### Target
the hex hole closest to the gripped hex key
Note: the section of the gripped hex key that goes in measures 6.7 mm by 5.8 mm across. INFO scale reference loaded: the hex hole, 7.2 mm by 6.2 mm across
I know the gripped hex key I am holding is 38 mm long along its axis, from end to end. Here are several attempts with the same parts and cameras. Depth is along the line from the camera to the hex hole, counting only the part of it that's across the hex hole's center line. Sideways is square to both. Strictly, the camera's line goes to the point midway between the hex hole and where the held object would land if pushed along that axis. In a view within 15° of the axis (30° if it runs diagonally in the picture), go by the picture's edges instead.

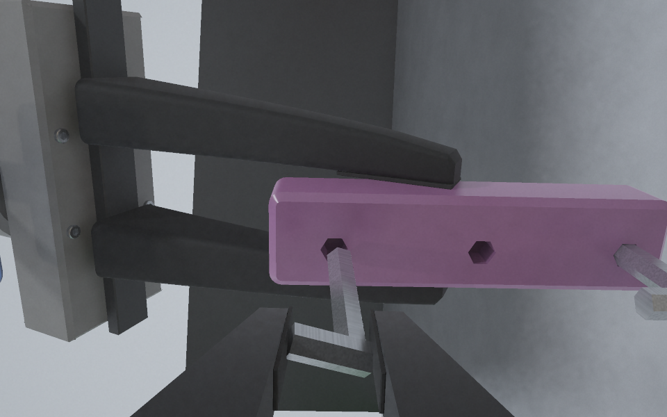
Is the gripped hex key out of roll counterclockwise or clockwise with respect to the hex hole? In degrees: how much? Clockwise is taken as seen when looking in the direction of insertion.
18.1° clockwise
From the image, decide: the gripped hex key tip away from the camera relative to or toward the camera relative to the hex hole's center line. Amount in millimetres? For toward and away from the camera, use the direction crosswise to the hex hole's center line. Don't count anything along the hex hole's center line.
1 mm away
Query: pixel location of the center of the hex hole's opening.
(334, 249)
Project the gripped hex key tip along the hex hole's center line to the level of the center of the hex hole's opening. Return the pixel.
(339, 252)

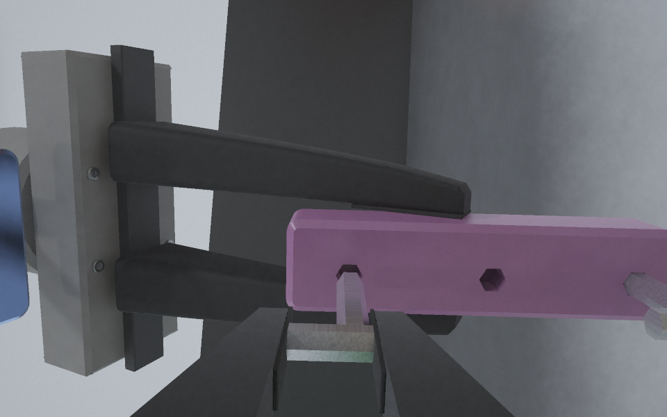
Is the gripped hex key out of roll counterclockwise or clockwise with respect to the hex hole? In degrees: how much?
0.0°
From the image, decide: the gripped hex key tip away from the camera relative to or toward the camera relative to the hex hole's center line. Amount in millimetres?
0 mm
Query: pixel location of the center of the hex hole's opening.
(349, 275)
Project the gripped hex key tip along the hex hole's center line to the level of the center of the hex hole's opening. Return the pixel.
(349, 275)

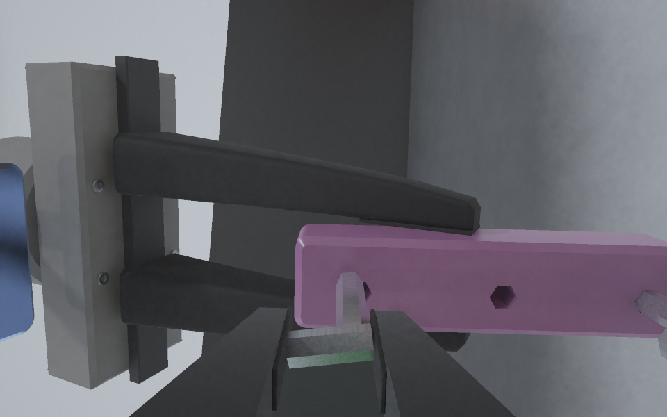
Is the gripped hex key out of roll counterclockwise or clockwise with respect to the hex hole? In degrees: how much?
7.8° counterclockwise
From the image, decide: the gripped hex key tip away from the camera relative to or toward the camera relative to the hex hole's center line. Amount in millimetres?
4 mm toward
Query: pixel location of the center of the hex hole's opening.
(358, 293)
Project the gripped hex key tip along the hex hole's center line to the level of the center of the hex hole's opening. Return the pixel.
(349, 278)

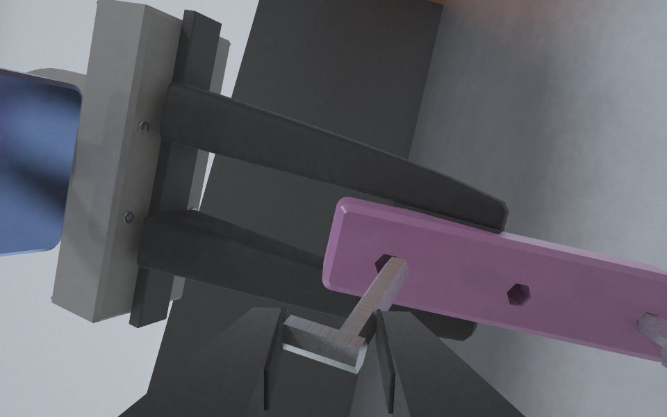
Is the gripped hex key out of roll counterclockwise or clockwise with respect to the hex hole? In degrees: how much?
5.9° counterclockwise
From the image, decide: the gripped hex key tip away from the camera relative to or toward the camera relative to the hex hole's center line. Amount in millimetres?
3 mm toward
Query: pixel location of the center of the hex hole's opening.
(387, 265)
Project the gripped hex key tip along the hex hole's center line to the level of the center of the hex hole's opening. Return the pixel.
(390, 253)

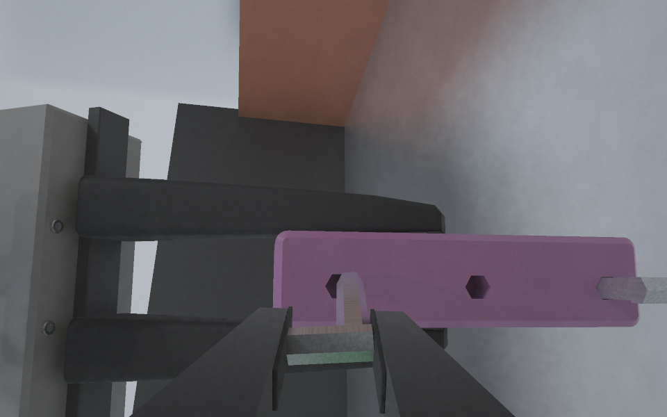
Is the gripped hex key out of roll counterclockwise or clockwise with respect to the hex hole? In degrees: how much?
4.6° counterclockwise
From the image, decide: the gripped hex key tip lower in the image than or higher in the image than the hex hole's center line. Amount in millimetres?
1 mm higher
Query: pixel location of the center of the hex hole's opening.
(338, 286)
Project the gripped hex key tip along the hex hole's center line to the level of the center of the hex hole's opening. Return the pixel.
(346, 282)

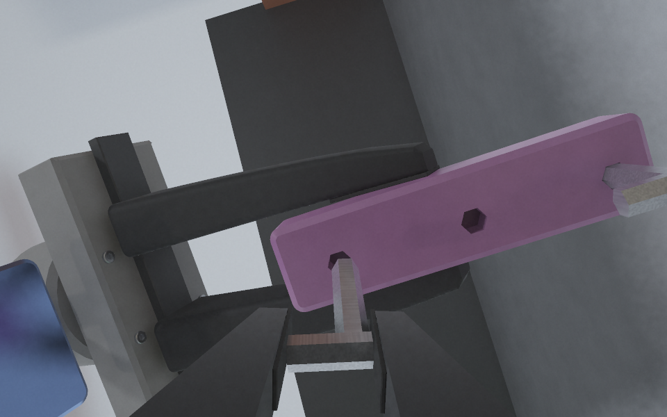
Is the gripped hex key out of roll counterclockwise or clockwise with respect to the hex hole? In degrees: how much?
16.9° clockwise
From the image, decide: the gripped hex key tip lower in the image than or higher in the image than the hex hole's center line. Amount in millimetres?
2 mm higher
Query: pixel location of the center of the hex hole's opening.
(340, 263)
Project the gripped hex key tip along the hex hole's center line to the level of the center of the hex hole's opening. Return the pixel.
(346, 257)

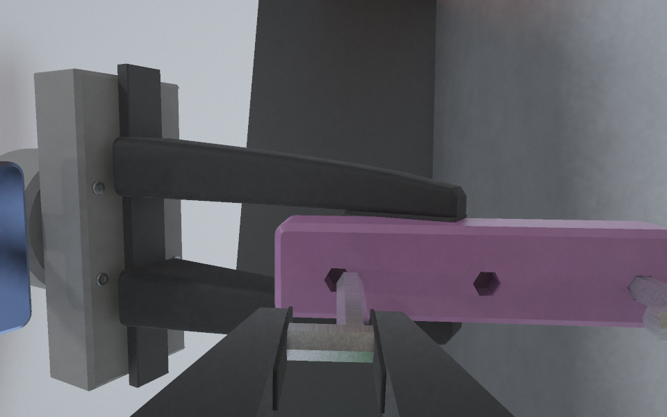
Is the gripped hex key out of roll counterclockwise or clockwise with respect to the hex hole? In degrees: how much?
1.2° clockwise
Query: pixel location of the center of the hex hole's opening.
(338, 280)
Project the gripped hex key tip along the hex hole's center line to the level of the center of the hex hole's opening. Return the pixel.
(350, 280)
